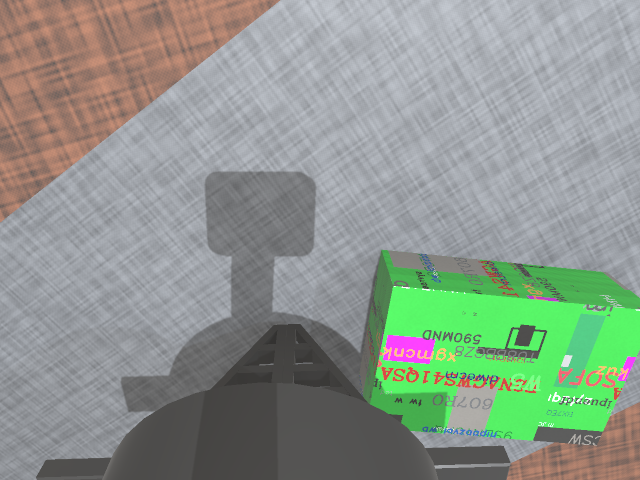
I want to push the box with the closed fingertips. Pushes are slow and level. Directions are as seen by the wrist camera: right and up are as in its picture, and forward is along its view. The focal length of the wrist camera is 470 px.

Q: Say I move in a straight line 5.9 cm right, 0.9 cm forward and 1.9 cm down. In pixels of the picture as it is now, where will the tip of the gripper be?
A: (436, 372)

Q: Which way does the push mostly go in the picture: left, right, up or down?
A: right

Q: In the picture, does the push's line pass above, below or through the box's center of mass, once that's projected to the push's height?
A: Below it

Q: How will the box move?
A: It slides, and turns counterclockwise by about 25° (seen from above).

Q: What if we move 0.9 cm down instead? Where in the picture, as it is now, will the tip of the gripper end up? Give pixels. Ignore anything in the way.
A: (287, 352)

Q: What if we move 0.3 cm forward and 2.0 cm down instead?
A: (287, 378)

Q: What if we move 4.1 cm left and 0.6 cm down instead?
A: (178, 345)

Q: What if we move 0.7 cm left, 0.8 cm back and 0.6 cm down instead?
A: (266, 350)
